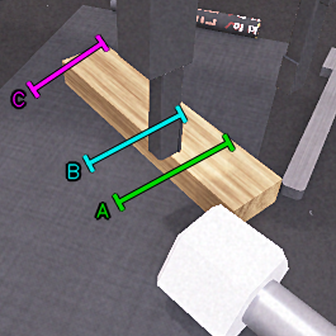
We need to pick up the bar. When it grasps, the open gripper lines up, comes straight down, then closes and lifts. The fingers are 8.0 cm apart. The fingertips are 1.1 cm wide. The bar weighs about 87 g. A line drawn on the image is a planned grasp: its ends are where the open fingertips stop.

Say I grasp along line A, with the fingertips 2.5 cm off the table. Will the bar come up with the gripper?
No
